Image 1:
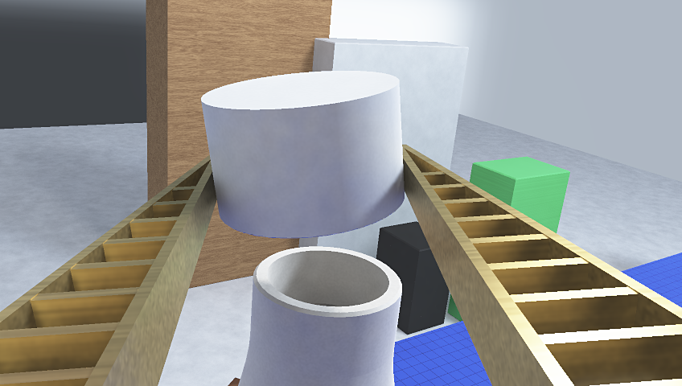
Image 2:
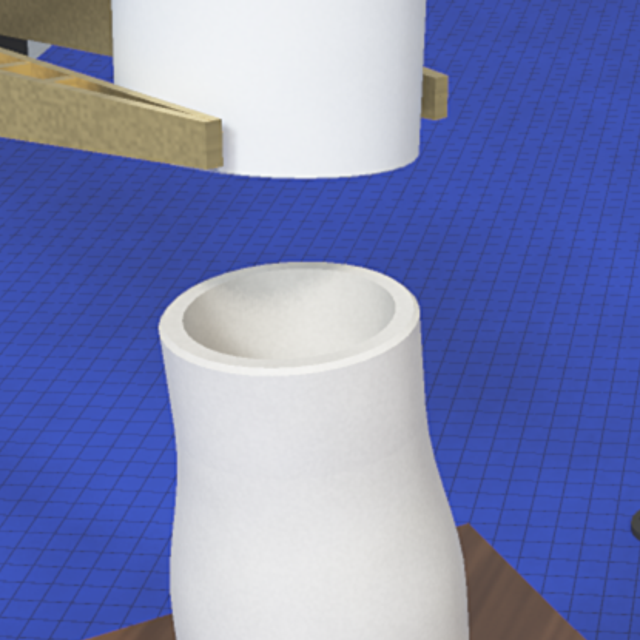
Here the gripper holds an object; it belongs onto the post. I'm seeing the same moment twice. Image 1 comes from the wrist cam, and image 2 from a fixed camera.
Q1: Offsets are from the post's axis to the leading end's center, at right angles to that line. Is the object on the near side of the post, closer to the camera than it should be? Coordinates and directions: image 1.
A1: Yes

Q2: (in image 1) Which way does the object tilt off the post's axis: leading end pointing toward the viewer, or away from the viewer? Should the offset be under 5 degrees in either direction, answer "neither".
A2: neither

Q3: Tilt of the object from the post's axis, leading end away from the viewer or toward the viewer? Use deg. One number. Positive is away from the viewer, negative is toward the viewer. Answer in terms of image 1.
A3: 1

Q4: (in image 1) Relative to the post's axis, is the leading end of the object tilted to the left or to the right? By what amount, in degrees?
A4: Right, 10 degrees

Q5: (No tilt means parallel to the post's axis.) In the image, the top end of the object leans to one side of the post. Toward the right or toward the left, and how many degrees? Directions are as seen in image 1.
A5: Toward the left, 10°

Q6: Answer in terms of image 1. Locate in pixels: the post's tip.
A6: (328, 275)

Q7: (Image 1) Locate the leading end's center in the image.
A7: (312, 200)

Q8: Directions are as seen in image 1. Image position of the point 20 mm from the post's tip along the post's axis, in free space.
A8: (334, 208)

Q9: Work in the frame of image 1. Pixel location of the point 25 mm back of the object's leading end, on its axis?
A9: (302, 103)

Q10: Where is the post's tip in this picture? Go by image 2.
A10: (289, 311)

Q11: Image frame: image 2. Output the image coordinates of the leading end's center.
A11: (269, 143)

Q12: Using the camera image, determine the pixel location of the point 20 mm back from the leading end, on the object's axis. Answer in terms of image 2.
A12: (271, 11)

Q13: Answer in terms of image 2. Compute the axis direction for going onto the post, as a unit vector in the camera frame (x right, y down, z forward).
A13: [0.00, 0.83, 0.56]

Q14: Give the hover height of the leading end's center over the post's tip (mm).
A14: 24.5 mm

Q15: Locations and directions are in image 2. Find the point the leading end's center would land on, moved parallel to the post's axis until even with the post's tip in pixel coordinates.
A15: (285, 287)

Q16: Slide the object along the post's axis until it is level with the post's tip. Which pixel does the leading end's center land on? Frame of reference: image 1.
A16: (305, 287)

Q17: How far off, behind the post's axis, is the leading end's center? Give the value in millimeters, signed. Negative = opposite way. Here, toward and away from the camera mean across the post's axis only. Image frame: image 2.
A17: 9.8

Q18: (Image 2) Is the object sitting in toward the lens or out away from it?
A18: out
